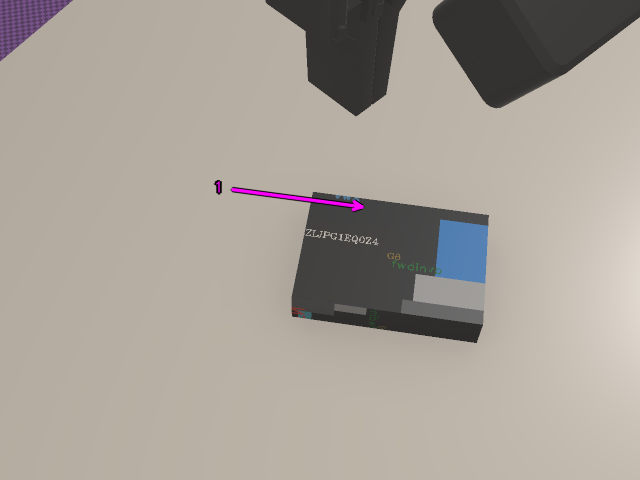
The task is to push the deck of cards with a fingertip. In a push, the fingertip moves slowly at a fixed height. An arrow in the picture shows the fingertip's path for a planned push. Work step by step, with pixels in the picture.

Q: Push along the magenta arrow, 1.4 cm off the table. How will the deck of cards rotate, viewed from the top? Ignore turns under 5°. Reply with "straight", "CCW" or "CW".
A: Center of mass: (392, 264)
Path: (232, 189) to (361, 206)
Looking along the push, its line passes 3.0 cm left of the center of mass.
Pushing on the left turns it clockwise.
Answer: CW
